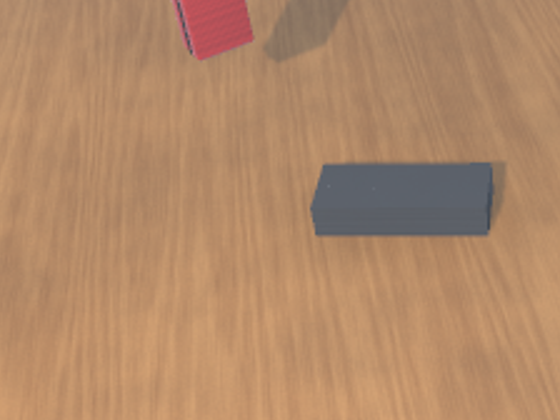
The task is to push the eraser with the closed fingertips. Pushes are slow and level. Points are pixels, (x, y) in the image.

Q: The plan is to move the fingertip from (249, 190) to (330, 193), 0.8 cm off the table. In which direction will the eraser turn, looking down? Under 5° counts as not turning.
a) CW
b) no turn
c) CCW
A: b
